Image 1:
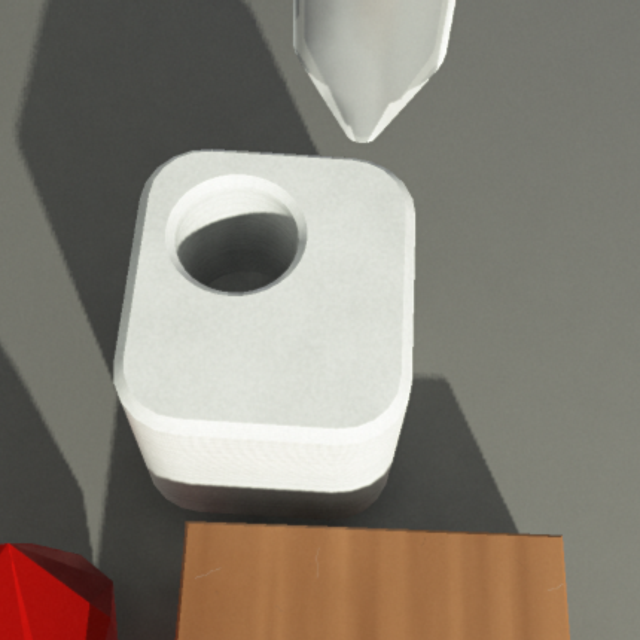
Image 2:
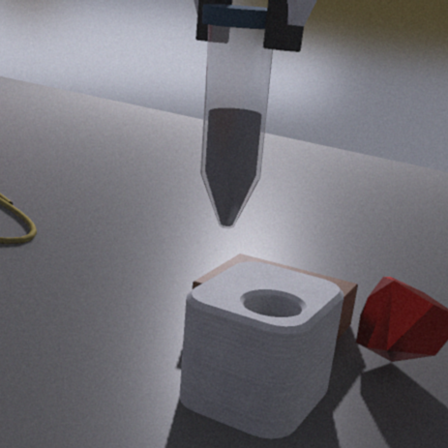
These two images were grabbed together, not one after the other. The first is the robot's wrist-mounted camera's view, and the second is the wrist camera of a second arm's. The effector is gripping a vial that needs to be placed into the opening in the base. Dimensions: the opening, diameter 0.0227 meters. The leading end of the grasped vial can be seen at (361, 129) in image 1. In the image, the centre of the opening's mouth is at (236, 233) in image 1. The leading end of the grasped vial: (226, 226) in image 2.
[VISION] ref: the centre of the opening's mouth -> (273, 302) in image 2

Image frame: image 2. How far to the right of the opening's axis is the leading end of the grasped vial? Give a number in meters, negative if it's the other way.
-0.0207

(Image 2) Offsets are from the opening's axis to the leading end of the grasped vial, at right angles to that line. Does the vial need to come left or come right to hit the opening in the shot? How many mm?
Right, 20.7 mm

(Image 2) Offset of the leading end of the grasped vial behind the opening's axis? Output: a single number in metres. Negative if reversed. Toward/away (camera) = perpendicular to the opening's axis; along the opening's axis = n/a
0.0051

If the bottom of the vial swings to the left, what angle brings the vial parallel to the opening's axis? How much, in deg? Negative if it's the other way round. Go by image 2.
1

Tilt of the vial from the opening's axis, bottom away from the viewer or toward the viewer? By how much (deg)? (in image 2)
2° away

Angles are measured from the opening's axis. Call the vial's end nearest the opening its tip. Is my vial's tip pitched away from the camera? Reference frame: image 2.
Yes.
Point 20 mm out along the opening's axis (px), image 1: (230, 168)
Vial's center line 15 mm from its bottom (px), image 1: (367, 61)
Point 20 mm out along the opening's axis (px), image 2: (279, 253)
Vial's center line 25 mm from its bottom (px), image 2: (231, 160)
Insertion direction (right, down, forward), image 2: [-0.08, 0.91, 0.41]
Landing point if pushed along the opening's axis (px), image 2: (220, 291)
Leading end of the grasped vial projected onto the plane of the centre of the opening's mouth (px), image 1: (352, 221)

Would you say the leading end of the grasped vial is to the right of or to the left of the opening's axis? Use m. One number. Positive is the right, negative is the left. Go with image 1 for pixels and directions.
0.0212

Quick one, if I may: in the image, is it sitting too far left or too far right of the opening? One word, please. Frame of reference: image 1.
right

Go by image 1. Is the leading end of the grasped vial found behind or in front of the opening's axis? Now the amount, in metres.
0.0028 m behind

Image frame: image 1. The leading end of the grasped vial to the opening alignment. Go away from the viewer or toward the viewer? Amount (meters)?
0.0028 m toward

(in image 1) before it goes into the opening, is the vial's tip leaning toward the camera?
yes

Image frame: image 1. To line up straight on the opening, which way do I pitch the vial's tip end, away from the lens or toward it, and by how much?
Away from the lens, 2°
